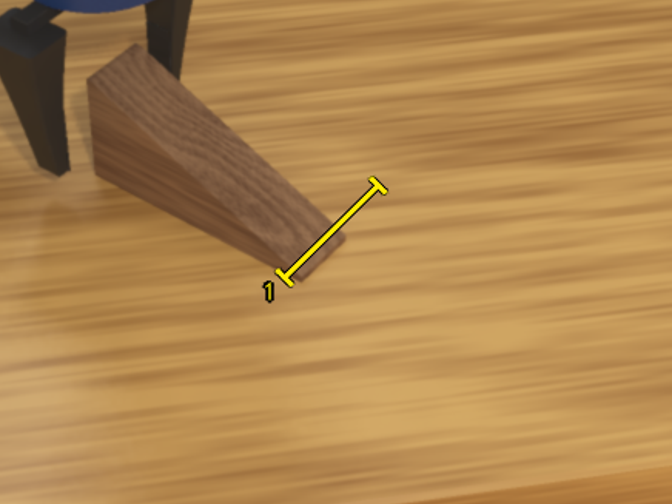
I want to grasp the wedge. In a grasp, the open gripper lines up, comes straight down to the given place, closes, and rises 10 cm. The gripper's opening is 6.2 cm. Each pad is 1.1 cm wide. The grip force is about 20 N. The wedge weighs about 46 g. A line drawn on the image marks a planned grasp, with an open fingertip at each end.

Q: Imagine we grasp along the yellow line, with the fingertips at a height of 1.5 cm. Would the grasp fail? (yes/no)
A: yes
